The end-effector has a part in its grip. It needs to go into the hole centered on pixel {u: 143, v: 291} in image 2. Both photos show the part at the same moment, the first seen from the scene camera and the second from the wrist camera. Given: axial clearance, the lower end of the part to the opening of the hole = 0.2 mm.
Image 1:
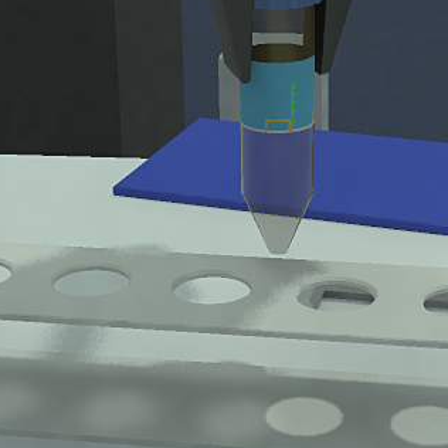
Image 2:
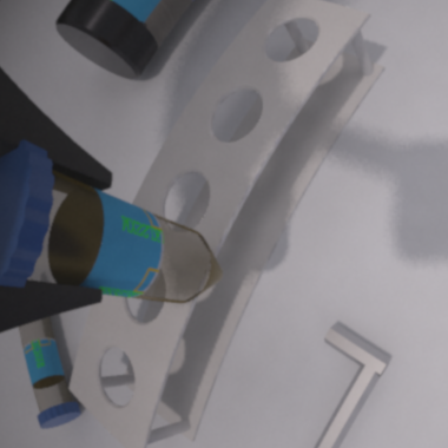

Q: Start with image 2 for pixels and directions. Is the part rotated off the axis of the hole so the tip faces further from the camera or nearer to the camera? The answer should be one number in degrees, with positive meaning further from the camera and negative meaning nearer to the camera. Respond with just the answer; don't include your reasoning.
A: 0
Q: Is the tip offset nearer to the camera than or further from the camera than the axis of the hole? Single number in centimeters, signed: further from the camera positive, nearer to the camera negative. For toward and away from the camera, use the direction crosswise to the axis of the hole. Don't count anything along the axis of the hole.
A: -3.34
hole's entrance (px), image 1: (335, 293)
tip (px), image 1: (278, 251)
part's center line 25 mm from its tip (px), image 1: (277, 173)
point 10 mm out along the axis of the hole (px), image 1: (336, 261)
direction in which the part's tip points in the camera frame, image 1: [0.01, 0.91, 0.41]
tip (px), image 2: (216, 274)
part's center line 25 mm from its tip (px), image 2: (170, 262)
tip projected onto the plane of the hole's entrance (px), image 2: (216, 274)
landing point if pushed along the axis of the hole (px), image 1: (278, 251)
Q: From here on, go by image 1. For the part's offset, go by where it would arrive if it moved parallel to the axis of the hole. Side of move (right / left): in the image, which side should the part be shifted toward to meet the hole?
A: Right
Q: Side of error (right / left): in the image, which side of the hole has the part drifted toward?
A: Left
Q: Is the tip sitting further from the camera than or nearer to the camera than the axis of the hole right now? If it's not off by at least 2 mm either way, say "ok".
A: further
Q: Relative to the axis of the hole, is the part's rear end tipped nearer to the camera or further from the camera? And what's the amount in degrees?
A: 0 degrees
